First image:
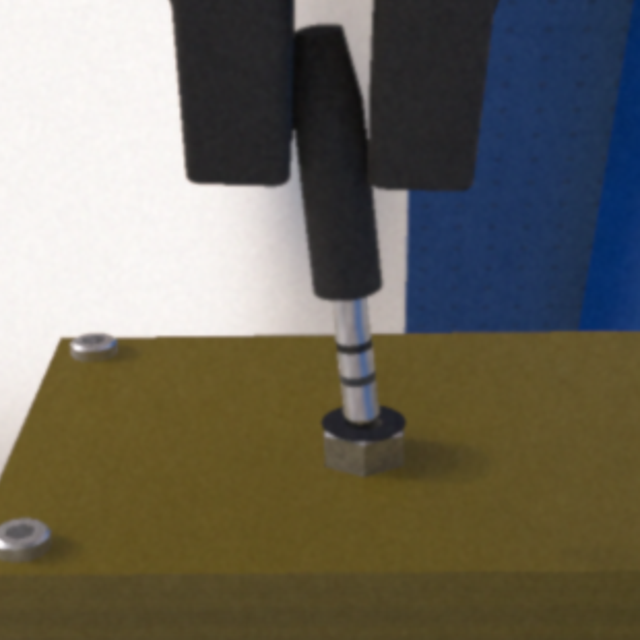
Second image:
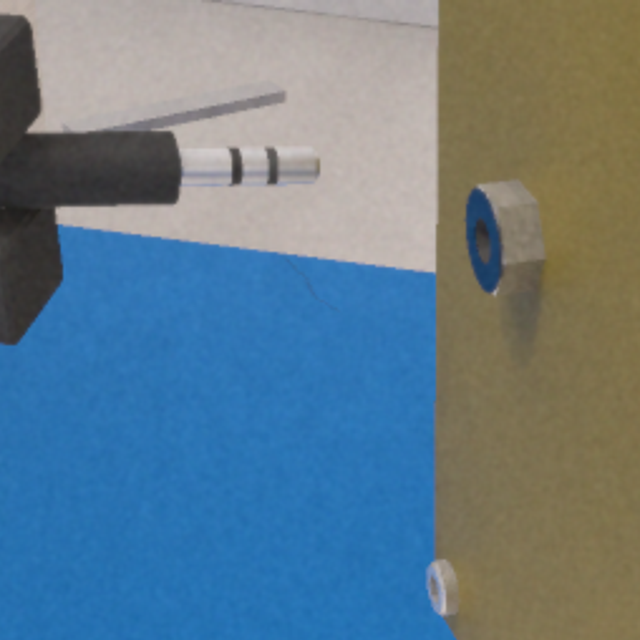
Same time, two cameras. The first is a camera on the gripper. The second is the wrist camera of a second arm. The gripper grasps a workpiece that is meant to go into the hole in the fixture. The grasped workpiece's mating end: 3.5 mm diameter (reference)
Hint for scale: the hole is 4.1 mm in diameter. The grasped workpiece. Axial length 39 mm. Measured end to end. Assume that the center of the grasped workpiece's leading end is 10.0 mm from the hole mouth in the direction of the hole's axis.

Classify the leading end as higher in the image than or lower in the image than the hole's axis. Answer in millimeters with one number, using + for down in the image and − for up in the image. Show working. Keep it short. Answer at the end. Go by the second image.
Leading end at (316,165), hole at (483,240)
Gap along the axis ≈ 10.0 mm
Pushed straight in, it lands at (415,154)
Its miss has a component of 93.4 px up in the image
Scale that way ≈ 10.77 px/mm
Offset = 93.4 / 10.77 = 8.7 mm
Answer: -8.7
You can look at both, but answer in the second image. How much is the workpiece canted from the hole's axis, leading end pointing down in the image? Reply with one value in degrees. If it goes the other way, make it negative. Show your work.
Leading end at (316,165)
20 mm back along its center line: (108,168)
If it were straight, that would be at (109,188)
The difference has a component of 19.2 px up in the image
At about 11.0 px/mm, that's 19.2 / 11.0 = 1.7 mm
Its rear end leans asin(1.7 / 20) = 5° that way, so its leading end points down in the image
Answer: 5
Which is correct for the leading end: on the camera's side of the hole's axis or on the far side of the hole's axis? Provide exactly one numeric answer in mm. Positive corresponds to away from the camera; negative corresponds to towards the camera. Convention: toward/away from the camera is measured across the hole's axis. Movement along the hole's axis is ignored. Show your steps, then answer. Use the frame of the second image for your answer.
The second image: leading end at (316,165), hole at (483,240)
The first image: leading end at (362,417), hole at (363,422)
Let g be the gap along the axis, d the offset away from the second image's camera, and s the offset downward in the second image
s ≈ -8.7 mm
In the second image it looks 14.9 mm out along the axis: 0.95 g + 0.31 d + 0.01 s = 14.9
In the first image it looks 0.5 mm out along the axis: 0.9 g - 0.39 d + 0.19 s = 0.5
Solving: g = 10.0 mm, d = 17.6 mm
Answer: 17.6
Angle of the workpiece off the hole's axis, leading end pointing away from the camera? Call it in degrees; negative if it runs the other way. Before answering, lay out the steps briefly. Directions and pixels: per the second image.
Leading end at (316,165)
20 mm back along its center line: (108,168)
If it were straight, that would be at (109,188)
The difference has a component of 1.0 px towards the camera
At about 1.97 px/mm, that's 1.0 / 1.97 = 0.5 mm
Its rear end leans asin(0.5 / 20) = 1° that way, so its leading end points away from the camera
Answer: 1
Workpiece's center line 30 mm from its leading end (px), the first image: (330,129)
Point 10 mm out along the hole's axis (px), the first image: (362,340)
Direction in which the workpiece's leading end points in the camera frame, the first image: [0.11, 0.93, 0.36]
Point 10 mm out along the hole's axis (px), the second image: (379,253)
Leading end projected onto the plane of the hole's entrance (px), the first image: (363,506)
